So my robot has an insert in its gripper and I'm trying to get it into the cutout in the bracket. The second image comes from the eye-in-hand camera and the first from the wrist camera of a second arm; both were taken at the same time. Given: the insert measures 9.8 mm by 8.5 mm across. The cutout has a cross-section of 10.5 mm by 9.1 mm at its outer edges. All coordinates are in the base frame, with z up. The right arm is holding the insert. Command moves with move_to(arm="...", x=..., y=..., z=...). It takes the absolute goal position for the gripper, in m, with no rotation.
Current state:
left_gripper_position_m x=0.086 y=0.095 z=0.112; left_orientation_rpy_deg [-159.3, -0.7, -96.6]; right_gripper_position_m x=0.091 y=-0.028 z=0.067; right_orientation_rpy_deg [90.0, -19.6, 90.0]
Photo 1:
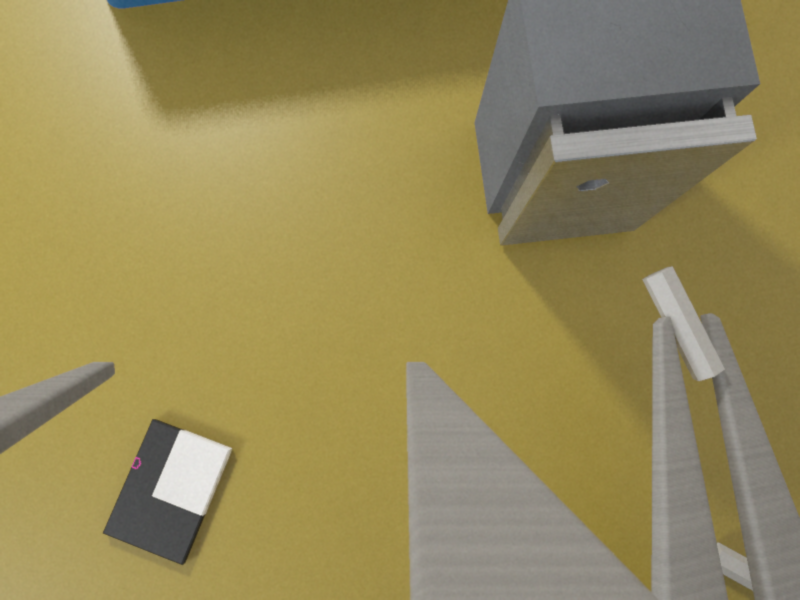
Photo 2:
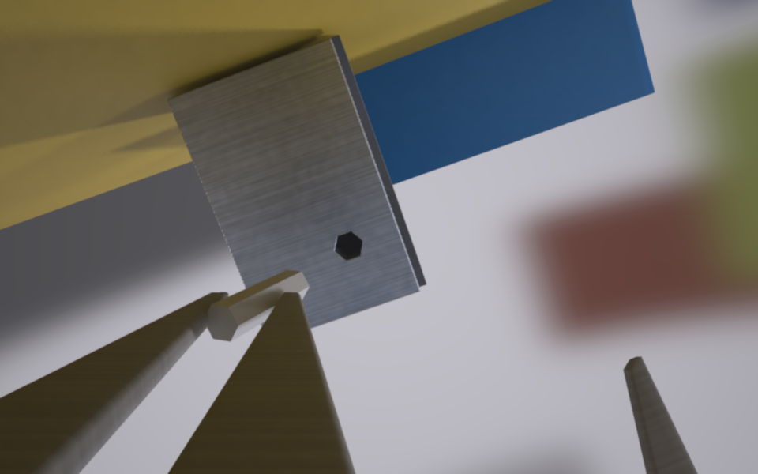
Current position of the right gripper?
x=0.091 y=-0.028 z=0.067
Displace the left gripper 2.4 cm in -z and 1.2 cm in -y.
move_to(arm="left", x=0.086, y=0.083, z=0.088)
